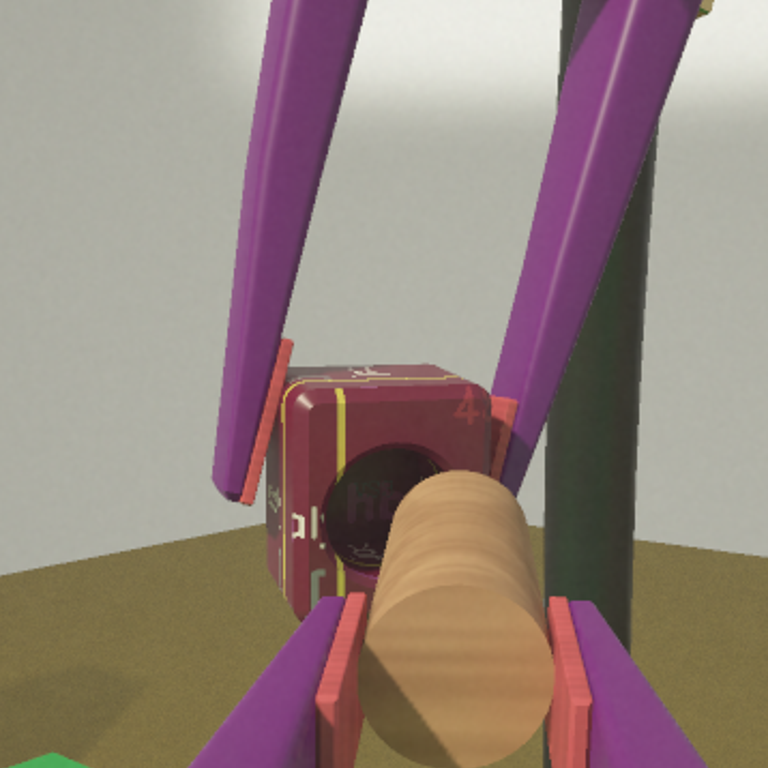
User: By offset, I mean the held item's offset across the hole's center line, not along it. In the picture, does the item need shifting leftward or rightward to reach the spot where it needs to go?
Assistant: It needs shifting leftward.

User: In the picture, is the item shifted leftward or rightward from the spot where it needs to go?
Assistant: It's shifted rightward.

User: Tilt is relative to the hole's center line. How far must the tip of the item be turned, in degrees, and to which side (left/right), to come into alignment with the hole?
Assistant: 21 degrees, left
